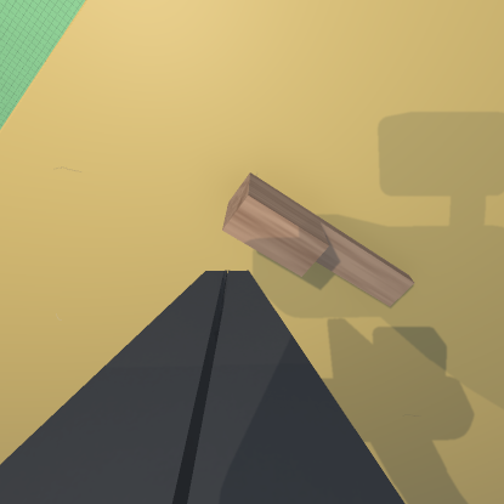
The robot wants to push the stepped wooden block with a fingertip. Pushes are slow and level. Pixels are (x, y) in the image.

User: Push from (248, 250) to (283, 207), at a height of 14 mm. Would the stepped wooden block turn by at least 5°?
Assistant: Yes.

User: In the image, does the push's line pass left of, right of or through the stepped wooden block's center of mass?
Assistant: Left of it

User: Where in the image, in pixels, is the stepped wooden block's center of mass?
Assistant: (299, 234)
